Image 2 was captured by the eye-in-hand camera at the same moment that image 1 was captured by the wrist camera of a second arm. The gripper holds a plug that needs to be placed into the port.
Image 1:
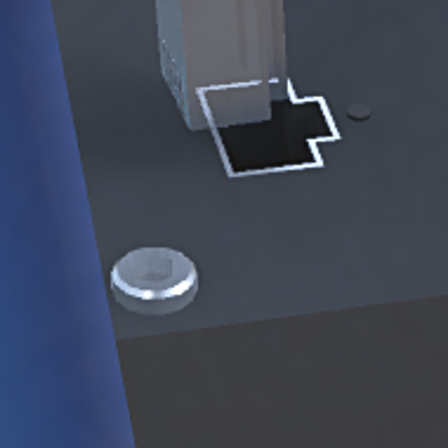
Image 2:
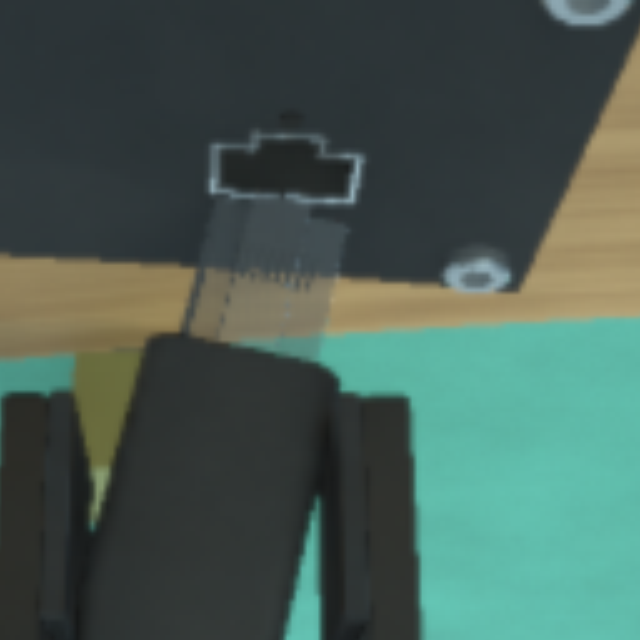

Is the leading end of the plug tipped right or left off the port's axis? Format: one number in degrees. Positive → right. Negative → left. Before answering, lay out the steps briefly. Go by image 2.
Leading end at [280, 227]
30 mm back along its center line: [202, 541]
If it were straight, that would be at [261, 548]
The difference has a component of 59.6 px left
At about 12.46 px/mm, that's 59.6 / 12.46 = 4.8 mm
Its rear end leans asin(4.8 / 30) = 9° that way, so its leading end points right
=> 9
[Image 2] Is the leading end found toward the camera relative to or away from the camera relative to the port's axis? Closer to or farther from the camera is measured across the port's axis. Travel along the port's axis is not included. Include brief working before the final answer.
Image 2: leading end at [280, 227], port at [284, 174]
Image 1: leading end at [215, 97], port at [258, 126]
Let g be the gap along the axis, d the offset away from image 2's camera, and s the offset to the right in image 2
s ≈ -0.1 mm
In image 2 it looks 4.8 mm out along the axis: 0.83 g + 0.55 d = 4.8
In image 1 it looks -3.5 mm across the axis (right is positive): -0.97 d + 0.25 s = -3.5
Solving: g = 3.4 mm, d = 3.6 mm
=> away
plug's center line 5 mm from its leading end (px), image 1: [211, 40]
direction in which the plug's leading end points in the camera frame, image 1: [0.01, 0.81, 0.59]
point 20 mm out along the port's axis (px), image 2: [272, 378]
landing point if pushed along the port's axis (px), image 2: [282, 196]
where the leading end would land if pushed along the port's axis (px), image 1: [216, 132]
